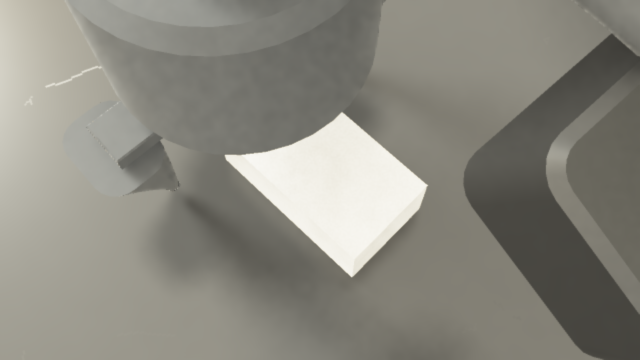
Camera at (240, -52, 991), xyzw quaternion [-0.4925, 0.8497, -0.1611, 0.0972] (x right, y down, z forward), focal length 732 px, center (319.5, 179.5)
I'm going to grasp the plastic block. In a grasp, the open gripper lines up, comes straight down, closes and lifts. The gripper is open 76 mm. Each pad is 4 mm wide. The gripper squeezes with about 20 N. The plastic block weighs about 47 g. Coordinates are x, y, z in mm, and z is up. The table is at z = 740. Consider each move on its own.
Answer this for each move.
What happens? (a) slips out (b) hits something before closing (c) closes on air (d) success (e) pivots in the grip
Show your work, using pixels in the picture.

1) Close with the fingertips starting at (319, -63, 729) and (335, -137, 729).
Open fingertips: (244, 257) and (391, 131)
Their height above the table: -11 mm
Way in: a finger hits the table at (236, 246).
Answer: b

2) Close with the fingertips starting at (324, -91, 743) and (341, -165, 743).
Open fingertips: (302, 195) and (448, 71)
Their height above the table: 3 mm
Way in: a finger hits the plastic block at (296, 171).
Answer: b
